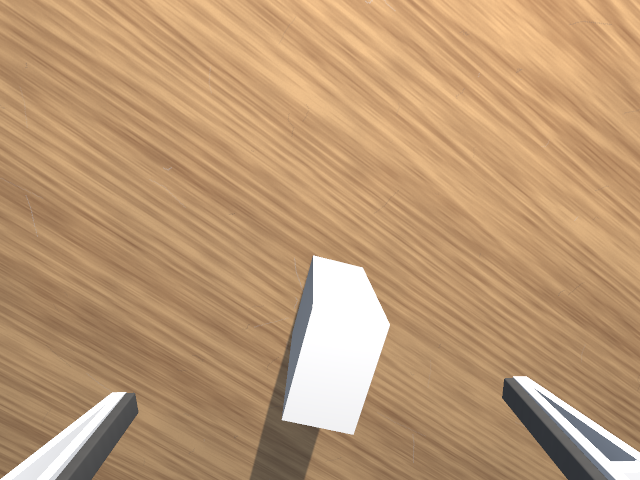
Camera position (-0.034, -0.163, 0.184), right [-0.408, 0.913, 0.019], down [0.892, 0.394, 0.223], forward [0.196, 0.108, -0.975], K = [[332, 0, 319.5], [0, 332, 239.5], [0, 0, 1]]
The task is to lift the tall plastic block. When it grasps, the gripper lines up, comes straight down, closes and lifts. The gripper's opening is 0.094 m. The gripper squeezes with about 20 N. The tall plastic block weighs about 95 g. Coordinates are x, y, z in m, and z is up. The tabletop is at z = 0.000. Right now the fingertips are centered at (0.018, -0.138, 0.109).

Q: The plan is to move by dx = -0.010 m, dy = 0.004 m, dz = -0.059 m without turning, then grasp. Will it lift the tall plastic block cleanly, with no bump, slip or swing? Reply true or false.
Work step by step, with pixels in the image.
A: Open fingertips: (225, 289) and (446, 281)
Their height above the table: 0.051 m
Way in: clear.
The fingers overlap it by 0.020 m from their tips.
They meet a corner or a slope.
That's too steep for friction to hold.
Answer: false
